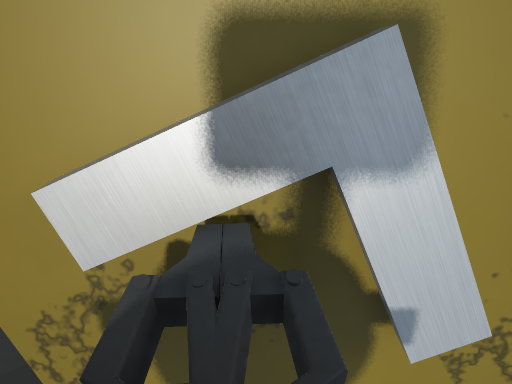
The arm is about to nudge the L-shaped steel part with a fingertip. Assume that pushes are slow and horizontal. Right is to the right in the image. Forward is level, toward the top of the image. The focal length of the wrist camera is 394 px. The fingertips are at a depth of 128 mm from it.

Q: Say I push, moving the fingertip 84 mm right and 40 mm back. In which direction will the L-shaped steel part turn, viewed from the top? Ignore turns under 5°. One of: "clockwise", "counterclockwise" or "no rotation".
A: counterclockwise

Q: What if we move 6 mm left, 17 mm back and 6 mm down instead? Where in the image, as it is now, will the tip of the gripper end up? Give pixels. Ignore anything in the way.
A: (210, 275)

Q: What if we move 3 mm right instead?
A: (233, 239)
